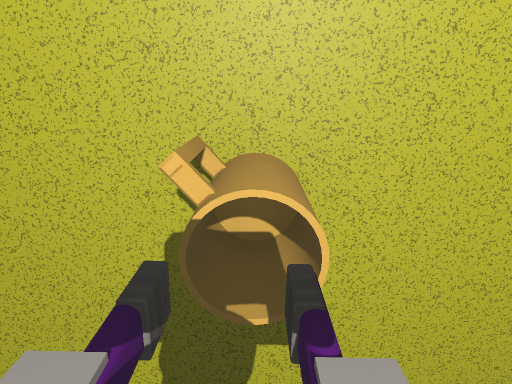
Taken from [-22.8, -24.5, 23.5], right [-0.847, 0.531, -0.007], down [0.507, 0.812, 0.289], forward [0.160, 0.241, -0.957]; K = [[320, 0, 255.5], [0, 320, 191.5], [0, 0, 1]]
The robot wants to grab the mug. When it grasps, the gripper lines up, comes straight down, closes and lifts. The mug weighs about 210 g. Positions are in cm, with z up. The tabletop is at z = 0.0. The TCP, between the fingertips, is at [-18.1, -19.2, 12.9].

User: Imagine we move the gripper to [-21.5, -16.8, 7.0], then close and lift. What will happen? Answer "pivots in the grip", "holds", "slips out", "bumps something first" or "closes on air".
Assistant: holds
